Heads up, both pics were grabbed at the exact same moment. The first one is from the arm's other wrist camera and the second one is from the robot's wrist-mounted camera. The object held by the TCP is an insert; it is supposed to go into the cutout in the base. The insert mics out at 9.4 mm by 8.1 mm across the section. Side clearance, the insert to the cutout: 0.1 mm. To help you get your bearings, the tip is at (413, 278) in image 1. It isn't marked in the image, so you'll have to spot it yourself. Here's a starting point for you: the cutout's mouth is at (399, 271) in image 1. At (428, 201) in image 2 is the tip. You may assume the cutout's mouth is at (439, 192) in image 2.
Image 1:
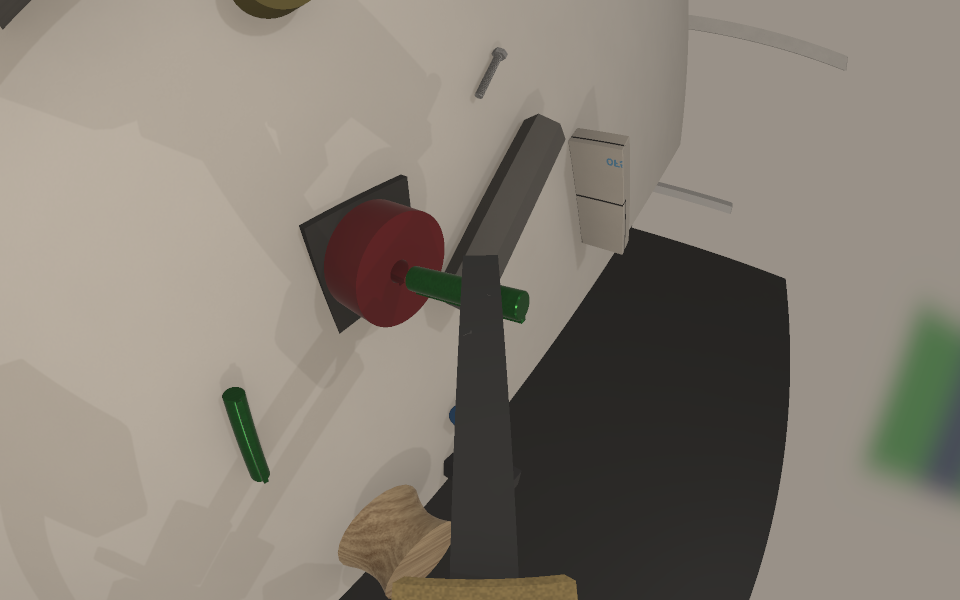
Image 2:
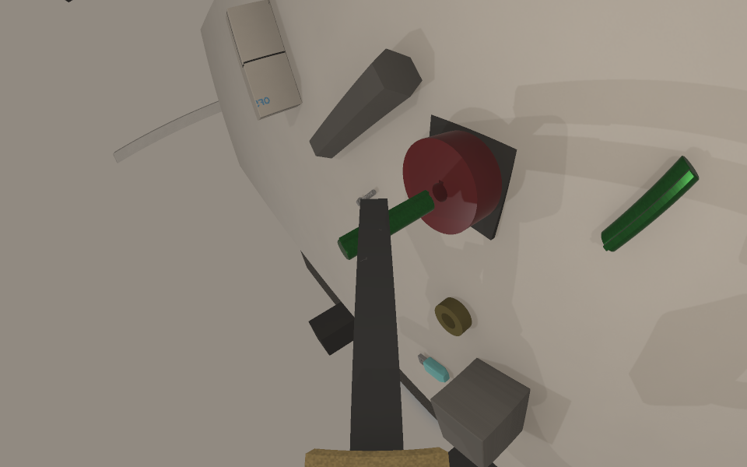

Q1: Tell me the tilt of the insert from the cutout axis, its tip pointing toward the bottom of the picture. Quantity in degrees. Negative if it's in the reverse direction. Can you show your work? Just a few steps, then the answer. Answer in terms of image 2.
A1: Tip at (428, 201)
30 mm back along its center line: (364, 238)
If it were straight, that would be at (365, 230)
The difference has a component of 6.2 px toward the bottom of the picture
At about 2.88 px/mm, that's 6.2 / 2.88 = 2.2 mm
Its tail end leans asin(2.2 / 30) = 4° that way, so its tip points toward the top of the picture
Answer: -4

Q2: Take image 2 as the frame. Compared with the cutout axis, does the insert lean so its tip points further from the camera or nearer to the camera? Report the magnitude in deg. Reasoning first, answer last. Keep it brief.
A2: Tip at (428, 201)
30 mm back along its center line: (364, 238)
If it were straight, that would be at (365, 230)
The difference has a component of 5.5 px further from the camera
At about 1.2 px/mm, that's 5.5 / 1.2 = 4.6 mm
Its tail end leans asin(4.6 / 30) = 9° that way, so its tip points nearer to the camera
Answer: 9° nearer
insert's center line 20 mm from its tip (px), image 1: (464, 291)
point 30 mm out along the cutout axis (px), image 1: (472, 306)
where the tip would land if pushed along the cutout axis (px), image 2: (440, 195)
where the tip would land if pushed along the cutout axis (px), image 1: (397, 270)
